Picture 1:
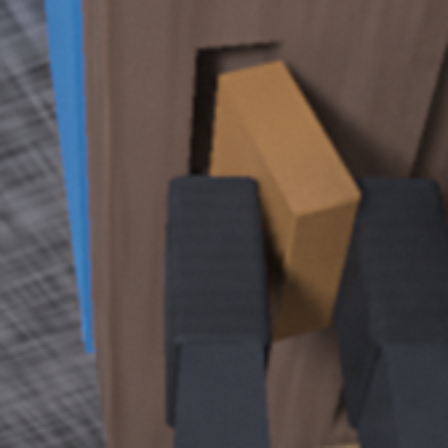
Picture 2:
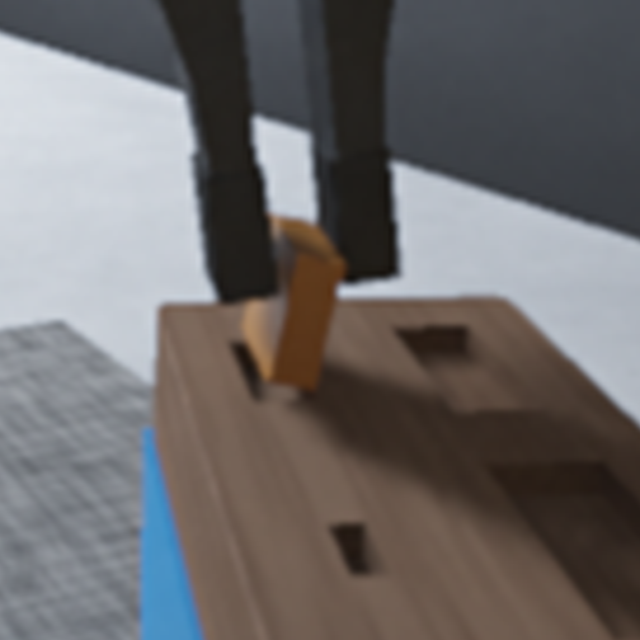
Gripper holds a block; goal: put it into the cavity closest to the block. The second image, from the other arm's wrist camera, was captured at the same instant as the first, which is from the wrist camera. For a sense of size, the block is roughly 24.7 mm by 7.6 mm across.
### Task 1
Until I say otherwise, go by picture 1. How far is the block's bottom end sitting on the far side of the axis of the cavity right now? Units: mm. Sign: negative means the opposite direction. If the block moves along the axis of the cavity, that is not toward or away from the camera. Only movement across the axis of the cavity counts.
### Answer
0.6
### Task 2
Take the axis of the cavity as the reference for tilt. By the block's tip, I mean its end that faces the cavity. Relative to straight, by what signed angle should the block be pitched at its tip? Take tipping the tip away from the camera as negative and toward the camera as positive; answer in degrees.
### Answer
-3°
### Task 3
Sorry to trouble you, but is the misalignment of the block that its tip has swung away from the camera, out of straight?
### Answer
No
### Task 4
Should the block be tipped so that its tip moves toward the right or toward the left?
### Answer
Its tip should move toward the right.
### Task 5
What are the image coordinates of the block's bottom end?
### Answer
(241, 138)
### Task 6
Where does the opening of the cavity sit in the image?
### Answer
(231, 125)
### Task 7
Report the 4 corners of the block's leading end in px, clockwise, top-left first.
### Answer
(218, 73), (280, 58), (261, 194), (206, 209)
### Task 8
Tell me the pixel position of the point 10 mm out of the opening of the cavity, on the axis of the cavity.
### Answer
(247, 188)
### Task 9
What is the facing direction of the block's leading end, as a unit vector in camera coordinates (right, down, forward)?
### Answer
[-0.33, -0.72, 0.61]
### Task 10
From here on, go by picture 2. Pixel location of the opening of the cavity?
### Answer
(270, 369)
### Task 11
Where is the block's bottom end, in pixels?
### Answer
(276, 359)
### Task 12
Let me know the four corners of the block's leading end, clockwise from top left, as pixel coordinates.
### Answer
(241, 329), (284, 336), (314, 392), (267, 384)
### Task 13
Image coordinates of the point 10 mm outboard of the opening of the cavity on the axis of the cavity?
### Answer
(272, 311)
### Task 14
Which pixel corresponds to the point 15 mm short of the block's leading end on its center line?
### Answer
(297, 273)
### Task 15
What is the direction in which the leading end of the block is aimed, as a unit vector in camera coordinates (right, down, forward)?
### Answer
[-0.20, 0.95, 0.22]
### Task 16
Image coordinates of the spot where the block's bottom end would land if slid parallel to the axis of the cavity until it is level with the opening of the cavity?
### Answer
(276, 369)
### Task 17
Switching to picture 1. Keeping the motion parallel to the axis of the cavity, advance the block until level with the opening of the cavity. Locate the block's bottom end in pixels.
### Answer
(238, 127)
